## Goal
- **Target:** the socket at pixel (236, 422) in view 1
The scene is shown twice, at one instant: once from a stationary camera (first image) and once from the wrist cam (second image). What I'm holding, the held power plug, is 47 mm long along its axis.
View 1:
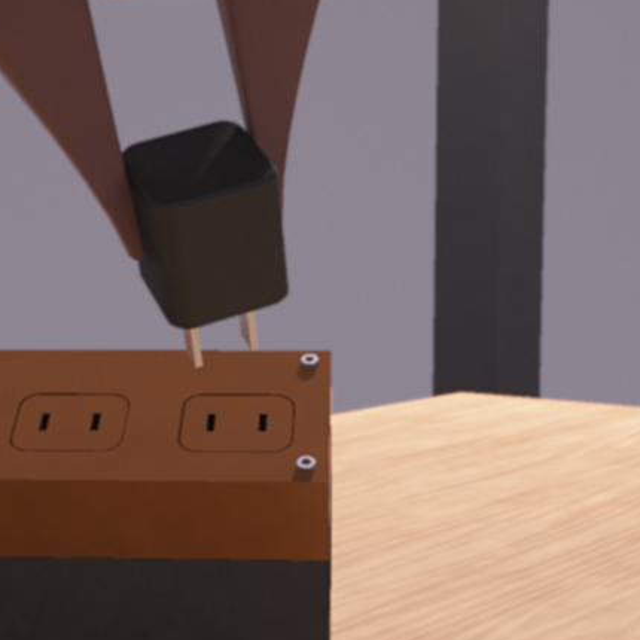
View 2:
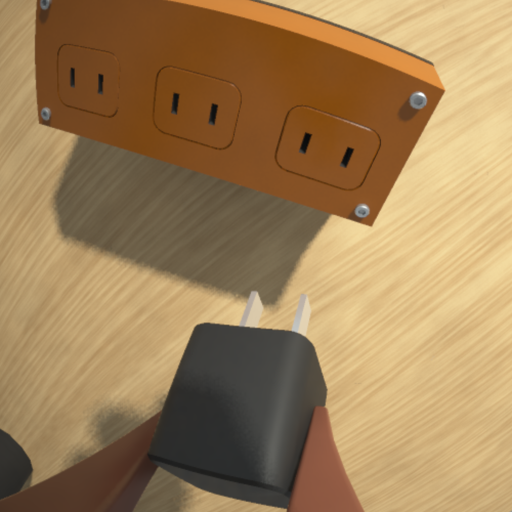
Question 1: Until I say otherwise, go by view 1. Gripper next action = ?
Tilt the held power plug's back end 3 deg right, pivoting on its leading end. Roll it 24 deg clockwise, as seen from its back end. Shift the held power plug 2.3 mm right and 21.7 mm away from the camera. Then push it straight in.

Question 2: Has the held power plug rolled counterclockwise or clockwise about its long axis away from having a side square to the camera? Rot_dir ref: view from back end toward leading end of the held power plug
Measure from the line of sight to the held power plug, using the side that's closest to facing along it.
counterclockwise
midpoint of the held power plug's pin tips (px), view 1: (222, 351)
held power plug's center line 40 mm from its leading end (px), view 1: (200, 191)
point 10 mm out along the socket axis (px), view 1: (235, 390)
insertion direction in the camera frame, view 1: [0.04, 0.77, 0.63]
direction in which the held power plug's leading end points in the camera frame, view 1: [0.10, 0.77, 0.63]
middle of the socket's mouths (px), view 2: (326, 150)
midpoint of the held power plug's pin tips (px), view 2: (281, 300)
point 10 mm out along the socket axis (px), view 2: (321, 168)
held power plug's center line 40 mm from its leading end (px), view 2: (240, 458)
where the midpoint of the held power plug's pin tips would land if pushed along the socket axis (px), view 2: (304, 206)
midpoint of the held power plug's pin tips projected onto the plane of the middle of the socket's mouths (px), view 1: (230, 482)
